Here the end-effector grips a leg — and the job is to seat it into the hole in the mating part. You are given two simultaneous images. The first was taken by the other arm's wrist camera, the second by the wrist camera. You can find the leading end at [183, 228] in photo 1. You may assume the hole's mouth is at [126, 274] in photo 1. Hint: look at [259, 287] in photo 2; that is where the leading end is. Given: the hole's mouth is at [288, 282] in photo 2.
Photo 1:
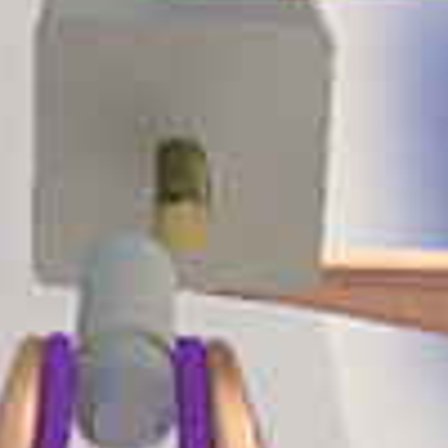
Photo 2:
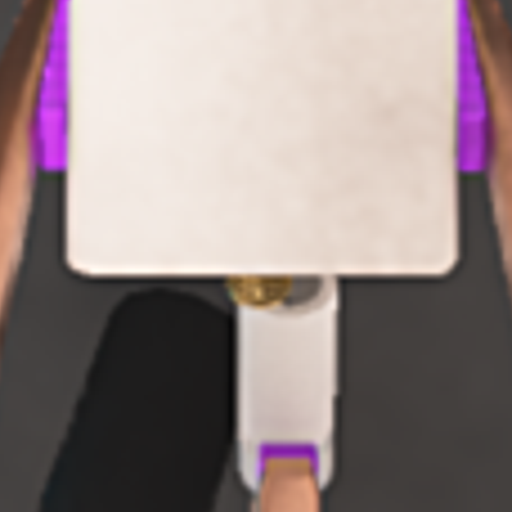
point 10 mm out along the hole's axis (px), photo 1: [127, 224]
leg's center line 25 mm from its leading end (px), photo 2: [261, 54]
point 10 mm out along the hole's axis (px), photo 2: [290, 194]
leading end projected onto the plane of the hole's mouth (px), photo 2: [259, 324]
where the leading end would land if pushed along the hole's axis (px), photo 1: [184, 250]

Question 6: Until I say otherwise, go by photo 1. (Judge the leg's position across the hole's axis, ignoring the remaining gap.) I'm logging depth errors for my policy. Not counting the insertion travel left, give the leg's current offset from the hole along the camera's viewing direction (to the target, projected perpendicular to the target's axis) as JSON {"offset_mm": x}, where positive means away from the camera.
{"offset_mm": -3}

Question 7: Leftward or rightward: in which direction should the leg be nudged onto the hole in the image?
Leftward

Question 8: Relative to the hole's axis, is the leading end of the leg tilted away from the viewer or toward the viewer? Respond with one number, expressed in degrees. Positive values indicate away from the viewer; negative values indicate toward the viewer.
0

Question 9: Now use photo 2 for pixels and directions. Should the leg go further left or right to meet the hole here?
right

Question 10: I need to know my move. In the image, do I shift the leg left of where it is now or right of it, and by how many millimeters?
Right of it, 3 mm
